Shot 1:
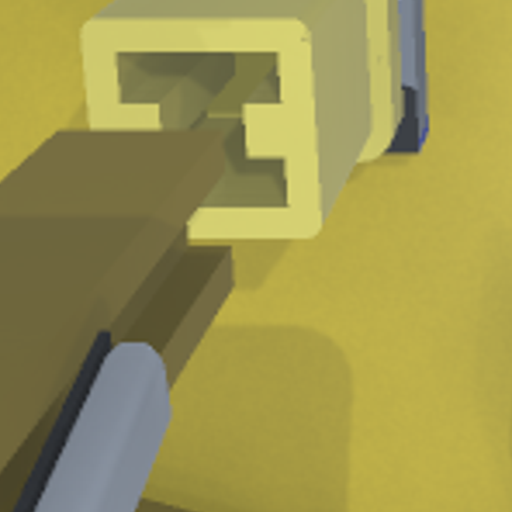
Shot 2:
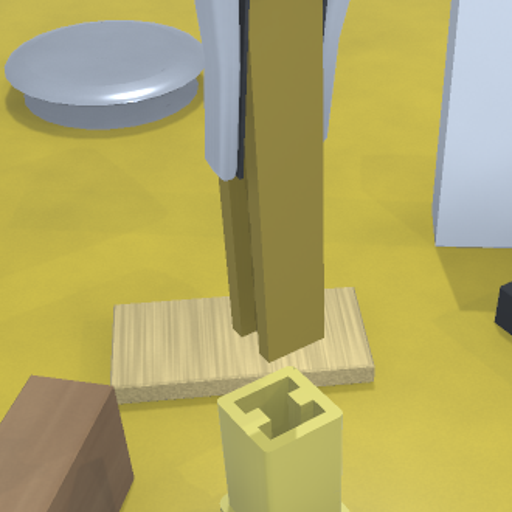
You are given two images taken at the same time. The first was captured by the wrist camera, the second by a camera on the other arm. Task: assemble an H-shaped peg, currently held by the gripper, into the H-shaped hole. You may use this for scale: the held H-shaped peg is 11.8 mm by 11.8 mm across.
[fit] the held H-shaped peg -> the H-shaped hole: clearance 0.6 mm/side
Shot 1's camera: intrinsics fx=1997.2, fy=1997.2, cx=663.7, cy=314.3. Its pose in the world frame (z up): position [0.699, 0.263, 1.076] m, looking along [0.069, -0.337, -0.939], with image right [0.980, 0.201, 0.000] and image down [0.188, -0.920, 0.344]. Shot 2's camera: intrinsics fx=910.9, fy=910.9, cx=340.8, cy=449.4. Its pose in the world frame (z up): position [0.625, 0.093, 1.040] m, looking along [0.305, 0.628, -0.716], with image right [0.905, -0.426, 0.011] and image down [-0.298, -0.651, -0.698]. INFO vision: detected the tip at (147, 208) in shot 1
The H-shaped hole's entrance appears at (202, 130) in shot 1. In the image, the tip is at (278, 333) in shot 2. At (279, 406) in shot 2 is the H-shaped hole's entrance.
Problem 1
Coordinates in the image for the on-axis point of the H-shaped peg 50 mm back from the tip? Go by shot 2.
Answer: (264, 50)
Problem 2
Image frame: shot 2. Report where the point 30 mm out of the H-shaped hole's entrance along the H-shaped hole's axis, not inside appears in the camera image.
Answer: (273, 277)
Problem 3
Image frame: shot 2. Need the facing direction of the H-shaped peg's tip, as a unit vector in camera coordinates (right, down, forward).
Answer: [-0.01, 0.70, 0.72]
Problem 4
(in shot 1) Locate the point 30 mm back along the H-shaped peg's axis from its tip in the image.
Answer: (21, 360)
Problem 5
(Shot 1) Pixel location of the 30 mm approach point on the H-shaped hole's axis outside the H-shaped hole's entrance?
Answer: (105, 246)
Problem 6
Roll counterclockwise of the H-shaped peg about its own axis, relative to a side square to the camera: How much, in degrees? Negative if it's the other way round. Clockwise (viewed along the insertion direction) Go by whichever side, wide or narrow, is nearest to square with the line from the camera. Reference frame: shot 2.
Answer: 32.2
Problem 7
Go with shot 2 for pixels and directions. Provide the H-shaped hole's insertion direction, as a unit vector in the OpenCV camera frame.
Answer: [-0.01, 0.70, 0.72]
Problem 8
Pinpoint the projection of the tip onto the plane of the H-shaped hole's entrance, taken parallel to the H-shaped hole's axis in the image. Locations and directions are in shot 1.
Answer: (203, 141)
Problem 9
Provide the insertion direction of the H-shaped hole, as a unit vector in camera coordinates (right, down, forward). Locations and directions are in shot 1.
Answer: [0.00, -0.34, 0.94]
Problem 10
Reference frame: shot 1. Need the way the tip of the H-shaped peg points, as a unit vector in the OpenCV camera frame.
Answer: [0.00, -0.34, 0.94]
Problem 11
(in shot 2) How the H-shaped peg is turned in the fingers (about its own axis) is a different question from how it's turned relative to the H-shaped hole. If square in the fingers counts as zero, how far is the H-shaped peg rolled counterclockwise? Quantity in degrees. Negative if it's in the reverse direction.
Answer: 0.0
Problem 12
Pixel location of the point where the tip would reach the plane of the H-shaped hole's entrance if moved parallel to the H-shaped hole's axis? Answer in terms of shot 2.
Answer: (281, 409)
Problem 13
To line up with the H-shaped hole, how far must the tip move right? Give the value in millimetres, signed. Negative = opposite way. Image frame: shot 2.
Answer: -0.4
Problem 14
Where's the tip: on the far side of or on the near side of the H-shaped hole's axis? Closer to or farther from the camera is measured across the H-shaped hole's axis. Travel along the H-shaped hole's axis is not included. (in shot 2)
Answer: Near side
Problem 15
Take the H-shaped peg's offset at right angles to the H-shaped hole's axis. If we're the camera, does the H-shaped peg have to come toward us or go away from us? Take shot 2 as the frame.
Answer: away from us
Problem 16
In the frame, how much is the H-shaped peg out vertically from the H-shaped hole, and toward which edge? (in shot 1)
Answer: 0.9 mm, toward the bottom edge
